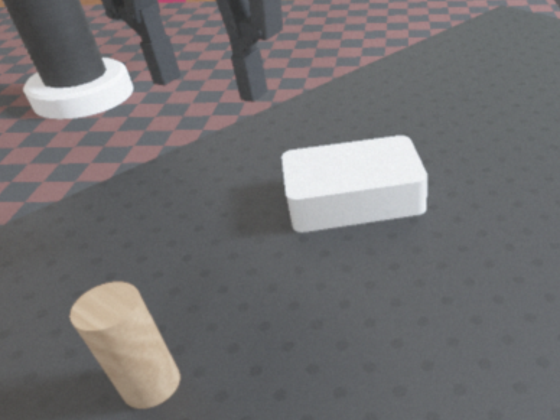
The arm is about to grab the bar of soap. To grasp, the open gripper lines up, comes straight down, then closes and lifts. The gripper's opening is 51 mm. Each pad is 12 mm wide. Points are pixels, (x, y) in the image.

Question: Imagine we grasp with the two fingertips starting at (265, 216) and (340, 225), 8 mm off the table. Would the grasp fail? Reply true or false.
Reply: true
